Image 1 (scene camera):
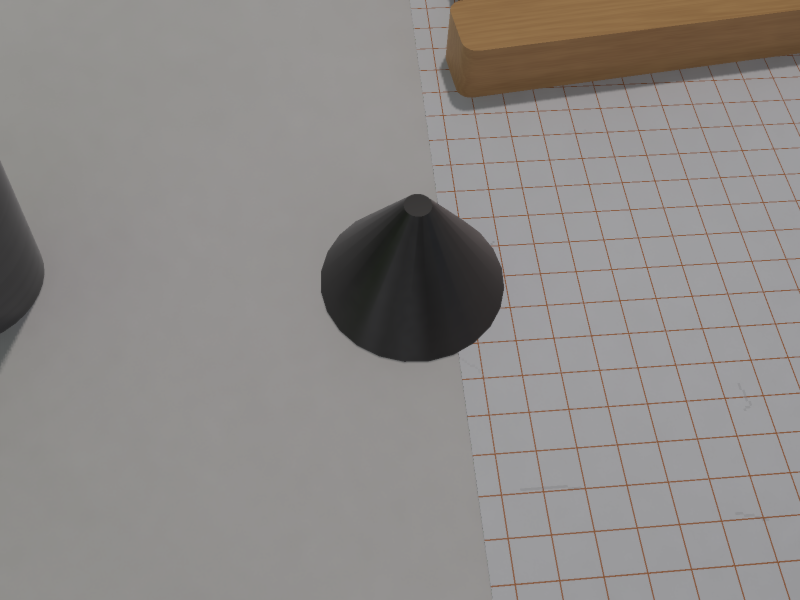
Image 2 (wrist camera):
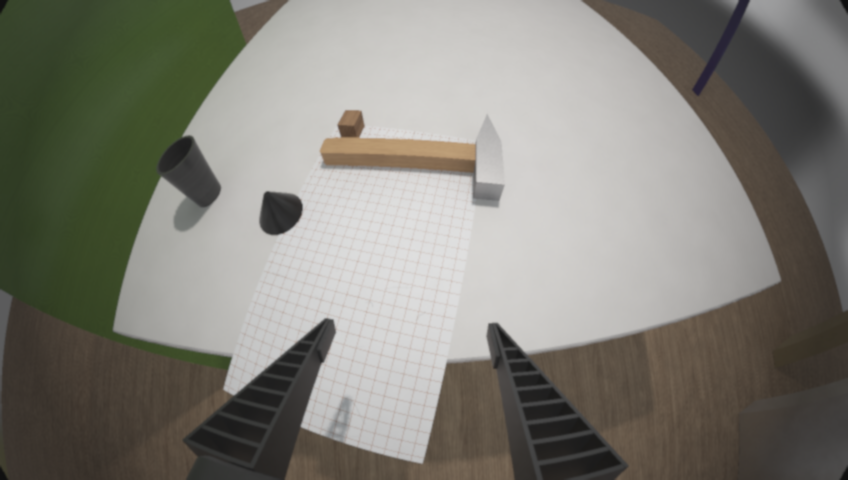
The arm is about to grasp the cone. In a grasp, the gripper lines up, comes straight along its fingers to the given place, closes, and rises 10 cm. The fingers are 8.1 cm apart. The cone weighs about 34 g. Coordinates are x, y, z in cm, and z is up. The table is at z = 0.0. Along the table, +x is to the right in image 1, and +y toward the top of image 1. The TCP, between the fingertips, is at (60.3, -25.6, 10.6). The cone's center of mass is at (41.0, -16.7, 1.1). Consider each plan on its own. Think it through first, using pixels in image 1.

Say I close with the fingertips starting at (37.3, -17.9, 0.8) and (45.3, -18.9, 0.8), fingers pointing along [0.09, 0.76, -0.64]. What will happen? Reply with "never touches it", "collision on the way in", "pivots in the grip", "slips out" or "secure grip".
Open fingertips: (289, 298) and (564, 332)
Their height above the table: 0.8 cm
Way in: clear.
The fingers overlap it by 0.6 cm from their tips.
They meet a corner or a slope.
That's too steep for friction to hold.
Answer: slips out

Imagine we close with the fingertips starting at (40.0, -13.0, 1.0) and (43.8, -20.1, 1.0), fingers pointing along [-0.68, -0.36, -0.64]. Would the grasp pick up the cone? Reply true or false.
Open fingertips: (383, 166) and (517, 365)
Their height above the table: 1.0 cm
Way in: clear.
The fingers overlap it by 1.1 cm from their tips.
They meet a corner or a slope.
That's too steep for friction to hold.
Answer: false
